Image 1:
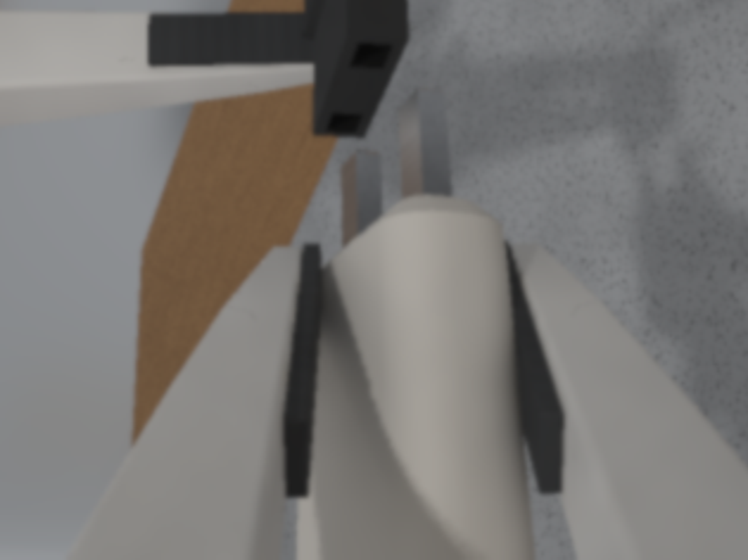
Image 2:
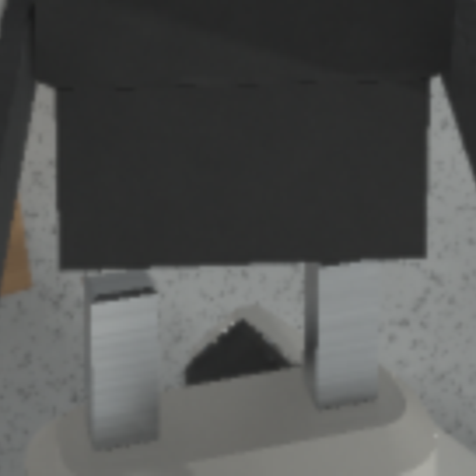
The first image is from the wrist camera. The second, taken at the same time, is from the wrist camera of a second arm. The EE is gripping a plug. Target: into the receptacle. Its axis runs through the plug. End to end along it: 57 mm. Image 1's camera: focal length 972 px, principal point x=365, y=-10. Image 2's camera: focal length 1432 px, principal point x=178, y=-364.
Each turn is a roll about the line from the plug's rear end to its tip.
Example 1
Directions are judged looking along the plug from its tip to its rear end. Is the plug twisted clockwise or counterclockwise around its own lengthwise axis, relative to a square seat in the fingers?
Counterclockwise
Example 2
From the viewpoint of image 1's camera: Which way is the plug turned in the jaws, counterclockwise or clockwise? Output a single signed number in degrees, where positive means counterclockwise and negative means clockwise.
-22
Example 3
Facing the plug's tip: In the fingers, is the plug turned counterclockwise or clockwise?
Counterclockwise
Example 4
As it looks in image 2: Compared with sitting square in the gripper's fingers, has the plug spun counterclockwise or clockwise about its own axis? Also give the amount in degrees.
Counterclockwise, 22°
